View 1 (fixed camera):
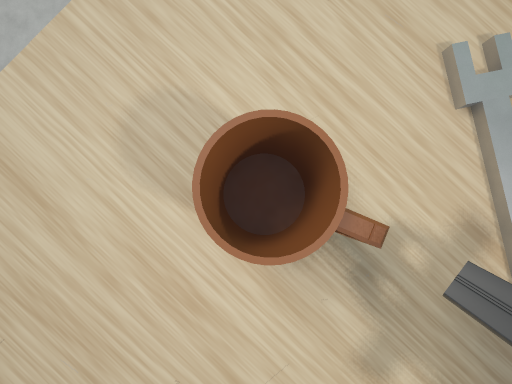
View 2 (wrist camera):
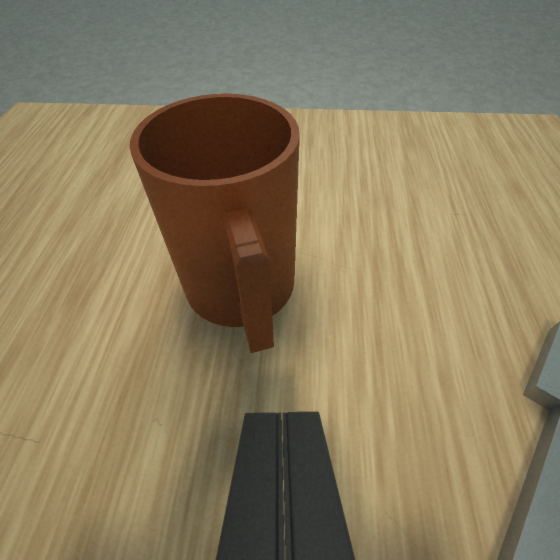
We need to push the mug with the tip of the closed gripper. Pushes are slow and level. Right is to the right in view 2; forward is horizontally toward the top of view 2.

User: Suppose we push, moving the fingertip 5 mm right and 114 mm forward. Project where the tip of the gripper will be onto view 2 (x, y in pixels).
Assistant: (291, 190)

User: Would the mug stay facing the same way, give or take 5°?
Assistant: No
